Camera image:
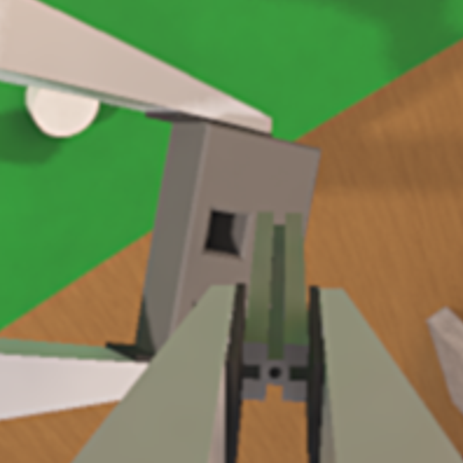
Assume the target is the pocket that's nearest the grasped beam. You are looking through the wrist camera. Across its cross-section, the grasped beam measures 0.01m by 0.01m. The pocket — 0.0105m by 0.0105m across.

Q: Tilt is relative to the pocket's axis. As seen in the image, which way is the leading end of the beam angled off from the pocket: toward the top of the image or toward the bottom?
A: top
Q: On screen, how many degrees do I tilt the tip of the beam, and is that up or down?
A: 18.0°, down
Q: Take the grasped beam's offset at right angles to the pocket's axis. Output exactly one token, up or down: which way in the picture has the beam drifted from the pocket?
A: up
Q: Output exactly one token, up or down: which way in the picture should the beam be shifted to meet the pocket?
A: down
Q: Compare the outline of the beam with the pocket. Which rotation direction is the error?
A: Counterclockwise
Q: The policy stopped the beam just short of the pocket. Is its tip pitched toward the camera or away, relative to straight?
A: Its tip is pitched away from the camera.
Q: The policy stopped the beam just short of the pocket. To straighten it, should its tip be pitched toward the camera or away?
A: Its tip should be pitched toward the camera.
